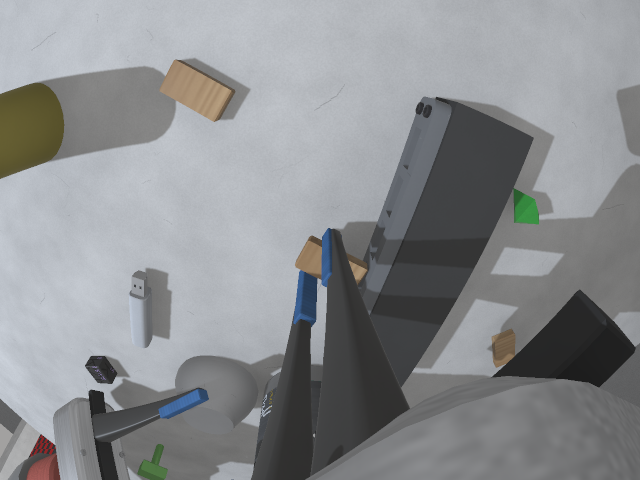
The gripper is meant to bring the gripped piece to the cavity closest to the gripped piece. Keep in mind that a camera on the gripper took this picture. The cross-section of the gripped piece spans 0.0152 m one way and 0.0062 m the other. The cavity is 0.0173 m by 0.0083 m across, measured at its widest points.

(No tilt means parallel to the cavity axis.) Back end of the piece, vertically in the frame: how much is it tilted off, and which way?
13°, up
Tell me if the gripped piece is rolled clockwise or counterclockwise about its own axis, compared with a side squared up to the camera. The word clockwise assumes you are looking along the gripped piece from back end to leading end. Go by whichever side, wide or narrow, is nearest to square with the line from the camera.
Clockwise
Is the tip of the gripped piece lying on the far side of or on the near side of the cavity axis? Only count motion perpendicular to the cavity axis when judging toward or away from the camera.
Near side
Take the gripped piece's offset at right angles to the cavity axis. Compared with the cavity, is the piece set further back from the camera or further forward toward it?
Further forward
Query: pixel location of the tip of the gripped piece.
(360, 279)
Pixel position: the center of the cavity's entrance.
(362, 279)
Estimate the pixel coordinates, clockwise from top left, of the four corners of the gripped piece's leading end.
(367, 265), (367, 271), (352, 292), (352, 287)
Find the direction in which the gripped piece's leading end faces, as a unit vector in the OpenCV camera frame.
[0.89, 0.45, 0.12]
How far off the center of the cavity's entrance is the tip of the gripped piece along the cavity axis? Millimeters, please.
1.8 mm
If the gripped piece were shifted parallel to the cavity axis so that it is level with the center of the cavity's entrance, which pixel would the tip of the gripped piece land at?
(363, 280)
